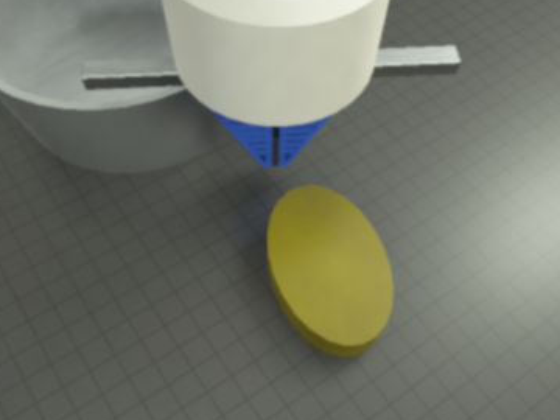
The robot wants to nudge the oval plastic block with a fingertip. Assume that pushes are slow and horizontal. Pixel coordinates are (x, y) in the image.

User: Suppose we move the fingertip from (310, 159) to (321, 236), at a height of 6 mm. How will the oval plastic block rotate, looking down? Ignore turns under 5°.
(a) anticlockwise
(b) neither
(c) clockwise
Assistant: b
